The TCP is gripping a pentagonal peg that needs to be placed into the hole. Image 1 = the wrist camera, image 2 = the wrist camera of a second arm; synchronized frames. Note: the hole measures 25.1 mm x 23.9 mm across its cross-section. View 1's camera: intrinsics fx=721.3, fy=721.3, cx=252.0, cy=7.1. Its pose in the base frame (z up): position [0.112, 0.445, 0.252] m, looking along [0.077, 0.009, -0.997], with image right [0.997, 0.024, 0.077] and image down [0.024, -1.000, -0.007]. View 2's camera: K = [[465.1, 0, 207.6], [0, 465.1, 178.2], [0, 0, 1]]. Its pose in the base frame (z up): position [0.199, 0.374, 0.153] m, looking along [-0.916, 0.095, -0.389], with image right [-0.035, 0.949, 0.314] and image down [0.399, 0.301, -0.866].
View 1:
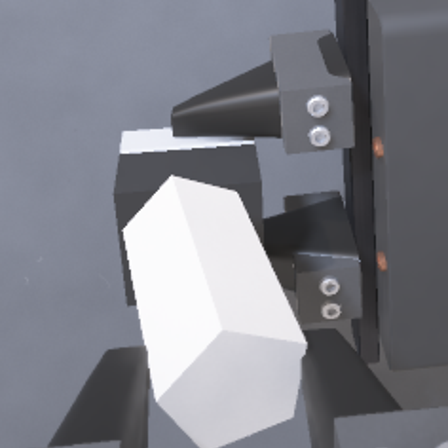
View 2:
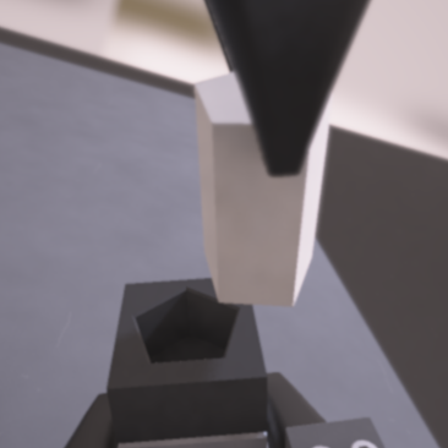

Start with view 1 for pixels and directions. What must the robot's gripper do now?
Swing the pentagonal peg's back end 11 degrees left, pivoting on its tip. Turn it 10 degrees counterclockwise, as seen from its back end. Shift the pentagonal peg 0.0017 m right and 0.0168 m to the far side. Then guide it straight in.
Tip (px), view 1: (184, 225)
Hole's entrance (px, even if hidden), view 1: (192, 245)
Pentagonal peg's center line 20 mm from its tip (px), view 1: (205, 291)
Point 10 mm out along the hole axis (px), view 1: (193, 275)
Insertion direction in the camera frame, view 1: [-0.09, -0.35, 0.93]
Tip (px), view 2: (256, 266)
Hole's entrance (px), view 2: (186, 323)
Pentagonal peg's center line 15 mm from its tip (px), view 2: (258, 216)
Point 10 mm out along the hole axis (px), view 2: (183, 289)
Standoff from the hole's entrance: 0.0142 m
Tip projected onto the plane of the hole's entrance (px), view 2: (257, 316)
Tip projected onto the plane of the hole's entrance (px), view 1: (184, 186)

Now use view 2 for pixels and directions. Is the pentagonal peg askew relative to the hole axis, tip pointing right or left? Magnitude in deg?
1 degree left
